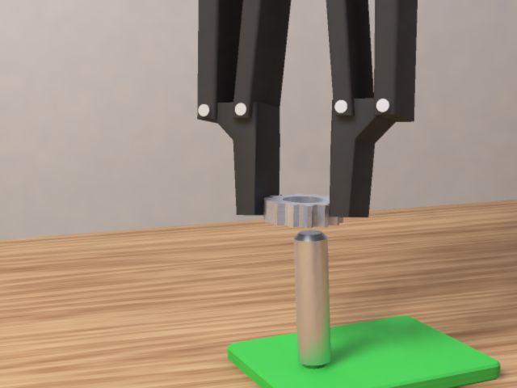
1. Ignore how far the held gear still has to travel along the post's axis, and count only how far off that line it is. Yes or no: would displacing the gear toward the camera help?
Yes

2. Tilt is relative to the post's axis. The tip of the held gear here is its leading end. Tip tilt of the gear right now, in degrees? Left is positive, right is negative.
+3°

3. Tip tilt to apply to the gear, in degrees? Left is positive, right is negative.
-3°

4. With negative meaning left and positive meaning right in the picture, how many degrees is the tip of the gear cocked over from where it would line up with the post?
-3°

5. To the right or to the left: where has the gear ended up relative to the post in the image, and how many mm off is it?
To the left, 3 mm

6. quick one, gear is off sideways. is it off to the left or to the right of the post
to the left

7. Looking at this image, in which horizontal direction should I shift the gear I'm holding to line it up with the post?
To the right.
